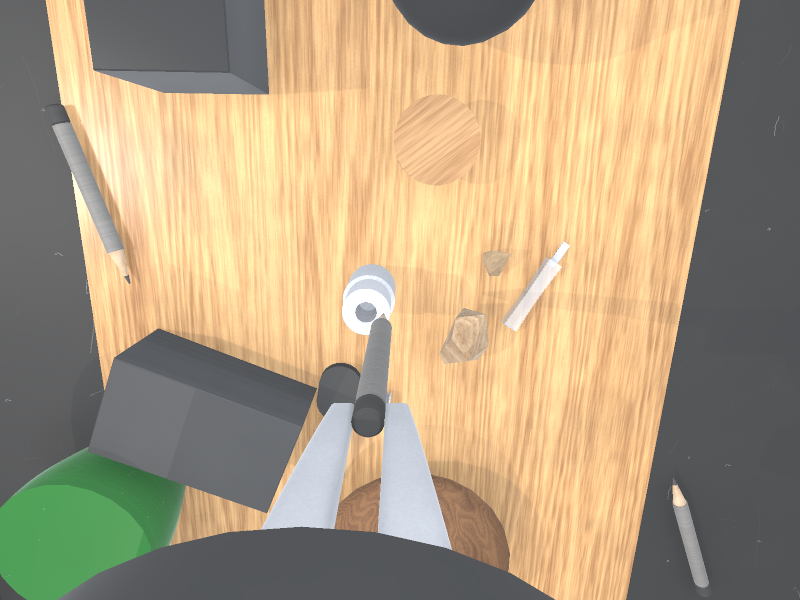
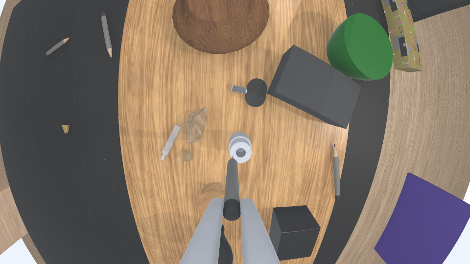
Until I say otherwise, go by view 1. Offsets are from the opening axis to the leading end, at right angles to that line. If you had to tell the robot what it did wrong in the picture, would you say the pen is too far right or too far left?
I'd say it's too far right.
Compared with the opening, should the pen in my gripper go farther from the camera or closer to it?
It should go farther from the camera.
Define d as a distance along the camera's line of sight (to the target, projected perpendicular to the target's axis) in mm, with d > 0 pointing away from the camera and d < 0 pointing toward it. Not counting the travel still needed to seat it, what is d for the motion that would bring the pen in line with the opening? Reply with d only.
3.4
